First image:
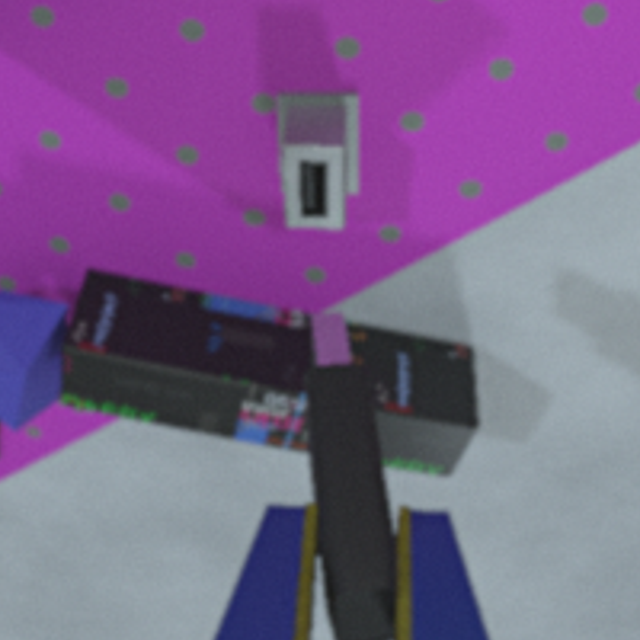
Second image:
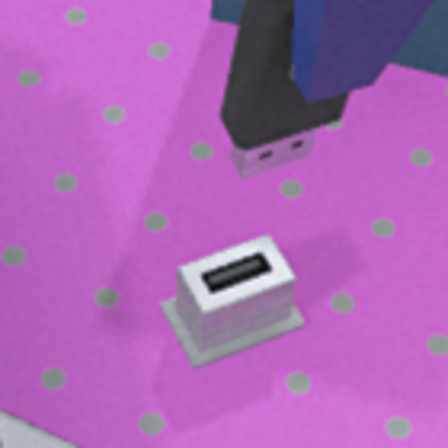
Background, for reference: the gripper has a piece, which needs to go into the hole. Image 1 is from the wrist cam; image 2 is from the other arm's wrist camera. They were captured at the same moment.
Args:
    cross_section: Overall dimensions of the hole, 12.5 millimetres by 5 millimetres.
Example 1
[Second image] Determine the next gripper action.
Tilt the piece's tail end 4° left and 7° to the far side, pivoting on its tip. Move the piece 3.3 mm left and 3.0 mm to the far side. Then guide it straight in.
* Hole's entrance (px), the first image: (313, 189)
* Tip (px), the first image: (327, 341)
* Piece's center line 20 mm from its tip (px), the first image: (342, 451)
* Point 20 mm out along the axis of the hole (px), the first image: (305, 268)
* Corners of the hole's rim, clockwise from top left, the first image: (298, 160), (327, 161), (328, 217), (300, 217)
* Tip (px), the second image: (269, 156)
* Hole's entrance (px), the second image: (236, 272)
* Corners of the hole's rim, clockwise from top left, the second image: (198, 273), (262, 249), (275, 271), (210, 295)
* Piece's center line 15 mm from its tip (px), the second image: (284, 104)
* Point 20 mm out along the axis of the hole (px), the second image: (243, 203)
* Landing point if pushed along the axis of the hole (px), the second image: (253, 289)
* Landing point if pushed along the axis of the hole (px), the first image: (338, 184)
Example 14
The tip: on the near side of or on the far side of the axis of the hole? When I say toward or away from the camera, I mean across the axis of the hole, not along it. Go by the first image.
Near side
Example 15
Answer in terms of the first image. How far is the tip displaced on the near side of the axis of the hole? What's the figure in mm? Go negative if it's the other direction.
1.5
